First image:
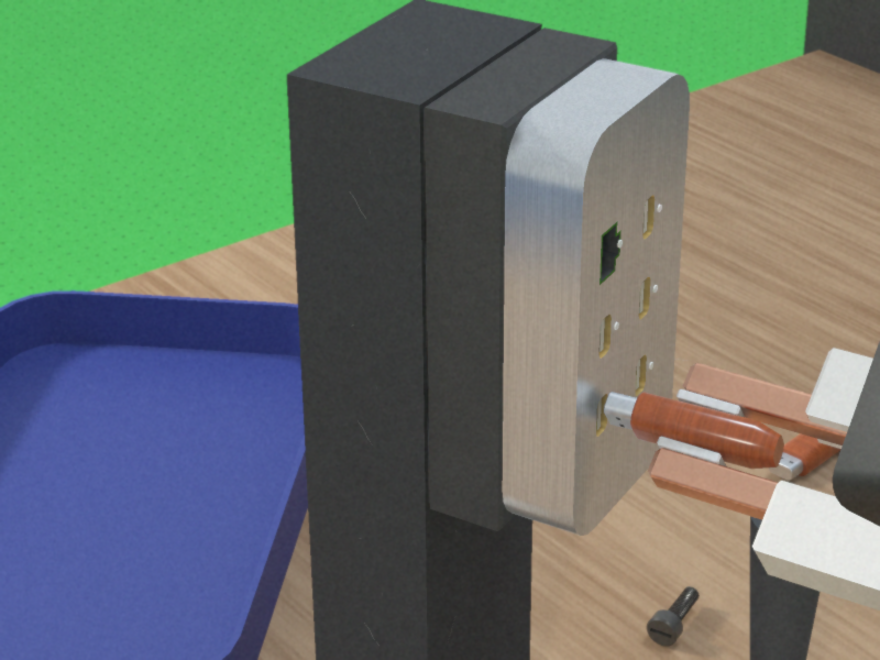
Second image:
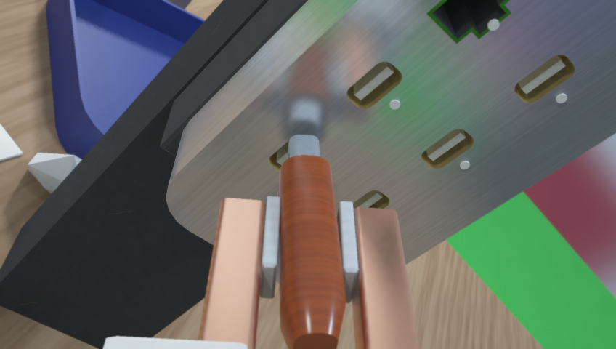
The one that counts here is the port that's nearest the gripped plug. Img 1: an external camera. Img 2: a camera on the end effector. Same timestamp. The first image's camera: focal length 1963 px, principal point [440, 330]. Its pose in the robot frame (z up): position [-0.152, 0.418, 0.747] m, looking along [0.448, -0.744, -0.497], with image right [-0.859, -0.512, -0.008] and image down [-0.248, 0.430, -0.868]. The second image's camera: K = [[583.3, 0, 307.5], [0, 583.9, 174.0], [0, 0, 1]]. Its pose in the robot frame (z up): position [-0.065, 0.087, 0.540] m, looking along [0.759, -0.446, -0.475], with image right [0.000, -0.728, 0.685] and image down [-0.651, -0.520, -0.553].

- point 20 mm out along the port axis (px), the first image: [674, 436]
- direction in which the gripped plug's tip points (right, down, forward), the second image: [-0.05, -0.70, 0.72]
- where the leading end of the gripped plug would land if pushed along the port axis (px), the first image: [602, 405]
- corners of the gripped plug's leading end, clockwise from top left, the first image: [610, 389], [618, 405], [610, 426], [602, 410]
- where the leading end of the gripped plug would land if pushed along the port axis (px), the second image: [302, 147]
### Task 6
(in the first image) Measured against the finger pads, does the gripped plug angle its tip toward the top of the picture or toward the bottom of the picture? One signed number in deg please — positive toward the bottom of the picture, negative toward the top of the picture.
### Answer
3
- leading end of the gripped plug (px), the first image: [610, 407]
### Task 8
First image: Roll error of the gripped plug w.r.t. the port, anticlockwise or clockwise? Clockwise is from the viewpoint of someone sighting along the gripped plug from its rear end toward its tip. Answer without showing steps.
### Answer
anticlockwise
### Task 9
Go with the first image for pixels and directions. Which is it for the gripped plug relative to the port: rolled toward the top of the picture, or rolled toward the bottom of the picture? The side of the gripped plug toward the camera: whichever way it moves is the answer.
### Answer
down
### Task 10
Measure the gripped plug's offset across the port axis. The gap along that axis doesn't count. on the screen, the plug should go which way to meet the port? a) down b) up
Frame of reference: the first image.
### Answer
a
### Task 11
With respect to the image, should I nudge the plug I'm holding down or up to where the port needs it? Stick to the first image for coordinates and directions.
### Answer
down
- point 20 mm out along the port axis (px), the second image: [290, 222]
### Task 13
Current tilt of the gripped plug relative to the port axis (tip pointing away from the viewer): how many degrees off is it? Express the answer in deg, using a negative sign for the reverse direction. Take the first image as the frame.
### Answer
-4
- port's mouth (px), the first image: [602, 415]
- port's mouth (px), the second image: [293, 154]
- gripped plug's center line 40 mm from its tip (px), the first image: [762, 447]
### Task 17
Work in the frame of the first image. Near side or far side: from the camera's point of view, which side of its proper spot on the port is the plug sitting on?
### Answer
Near side
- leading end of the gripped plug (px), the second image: [302, 153]
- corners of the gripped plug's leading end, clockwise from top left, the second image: [289, 133], [319, 134], [314, 173], [285, 172]
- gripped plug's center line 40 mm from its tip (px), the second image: [313, 326]
